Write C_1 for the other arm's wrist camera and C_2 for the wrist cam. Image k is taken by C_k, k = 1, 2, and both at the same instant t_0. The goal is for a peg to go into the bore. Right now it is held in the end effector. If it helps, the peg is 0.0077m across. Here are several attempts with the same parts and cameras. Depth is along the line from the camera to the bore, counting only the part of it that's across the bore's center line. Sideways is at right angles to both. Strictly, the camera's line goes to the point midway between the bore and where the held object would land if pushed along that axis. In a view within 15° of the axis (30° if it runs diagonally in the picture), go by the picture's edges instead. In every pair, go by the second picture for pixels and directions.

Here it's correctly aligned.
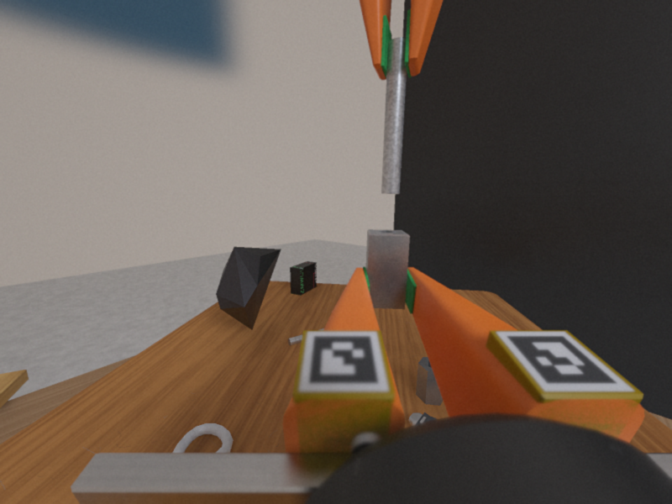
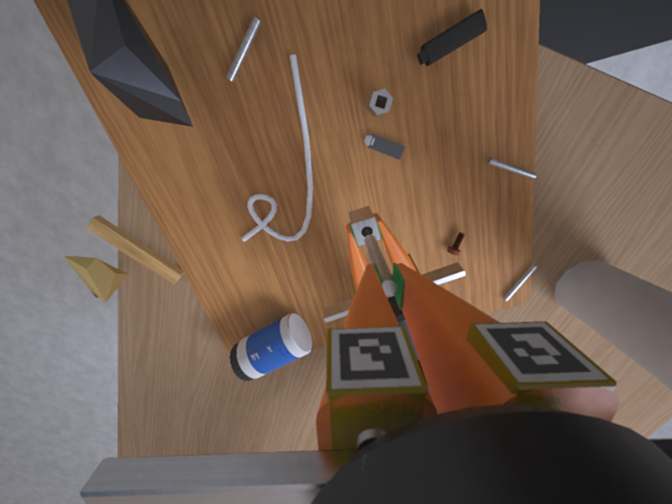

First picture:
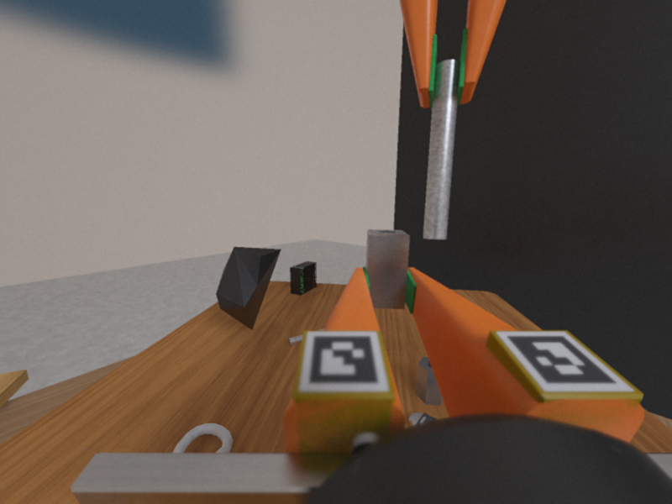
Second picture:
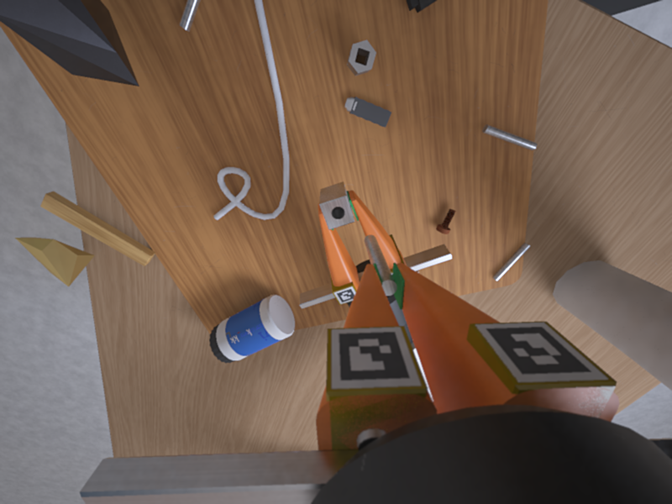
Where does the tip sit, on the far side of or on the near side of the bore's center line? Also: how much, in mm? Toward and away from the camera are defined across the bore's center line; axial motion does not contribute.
far side, 22.2 mm
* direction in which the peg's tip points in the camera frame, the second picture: [-0.01, -0.39, 0.92]
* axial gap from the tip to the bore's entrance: 0.5 mm

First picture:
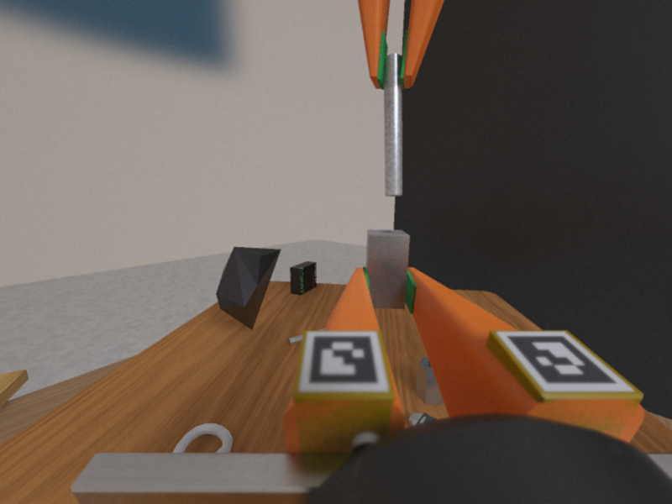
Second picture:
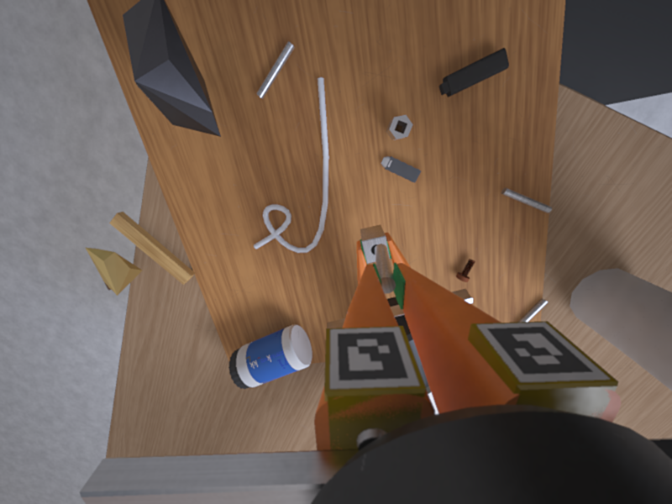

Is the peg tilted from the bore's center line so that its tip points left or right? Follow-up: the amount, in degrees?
right, 3 deg

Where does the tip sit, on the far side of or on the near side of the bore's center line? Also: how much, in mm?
near side, 5.1 mm
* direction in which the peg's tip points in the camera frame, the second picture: [0.12, -0.27, 0.95]
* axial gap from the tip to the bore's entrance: 15.7 mm

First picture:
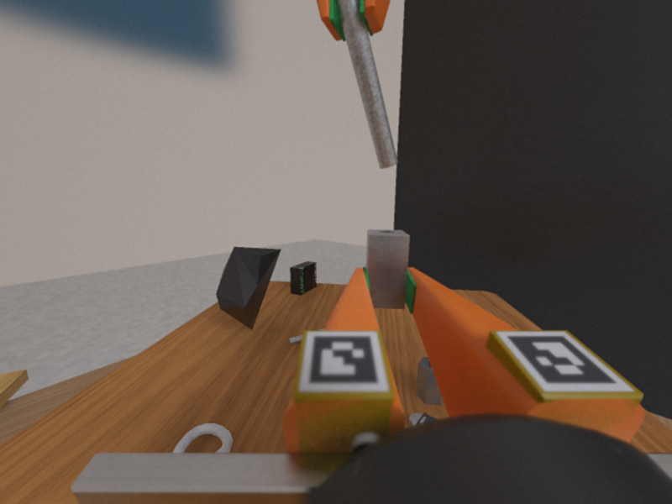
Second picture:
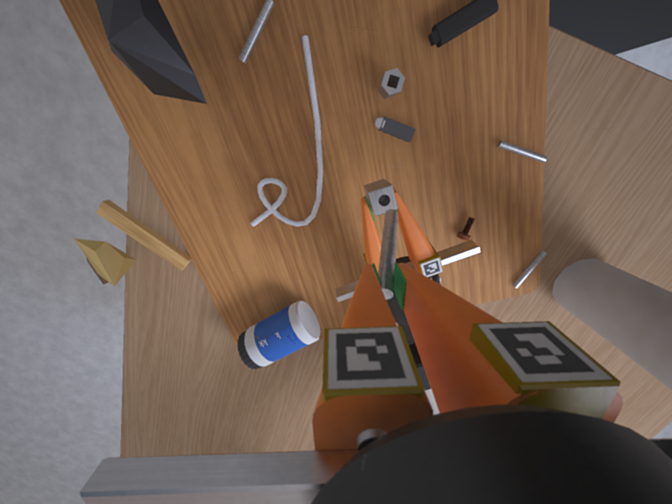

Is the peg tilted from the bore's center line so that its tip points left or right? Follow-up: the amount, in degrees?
right, 12 deg

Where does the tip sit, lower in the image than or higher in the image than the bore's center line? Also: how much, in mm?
lower, 2.6 mm
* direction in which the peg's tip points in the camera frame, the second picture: [0.20, -0.70, 0.69]
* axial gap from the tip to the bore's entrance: 27.9 mm
